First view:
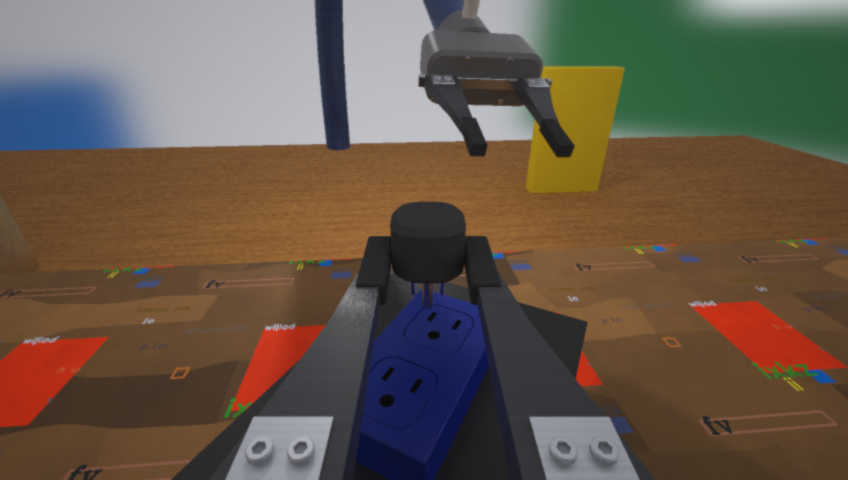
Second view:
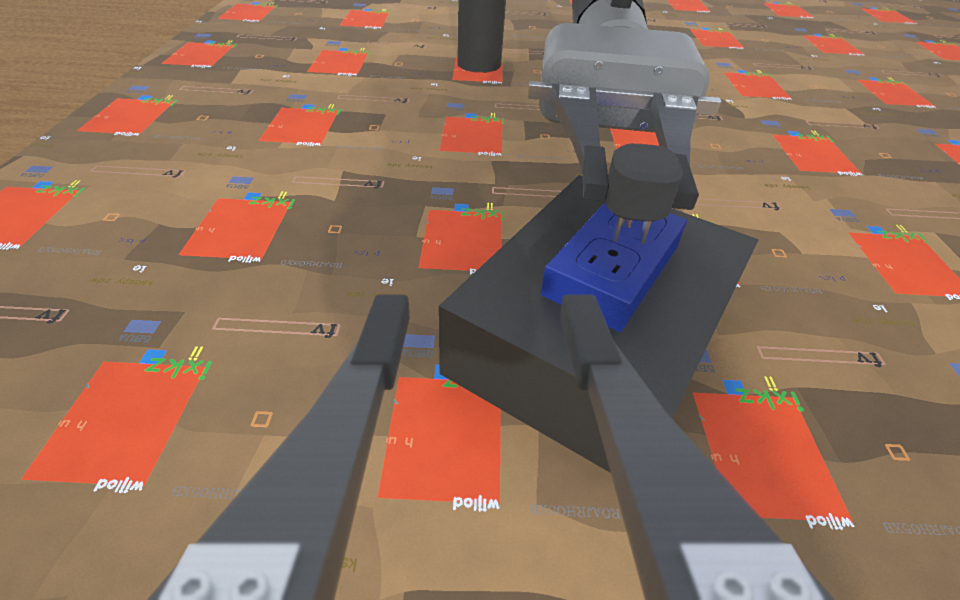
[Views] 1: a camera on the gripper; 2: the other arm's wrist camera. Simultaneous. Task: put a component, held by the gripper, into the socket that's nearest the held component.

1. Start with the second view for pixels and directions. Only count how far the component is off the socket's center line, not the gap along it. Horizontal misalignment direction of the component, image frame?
right
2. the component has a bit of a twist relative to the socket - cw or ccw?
ccw
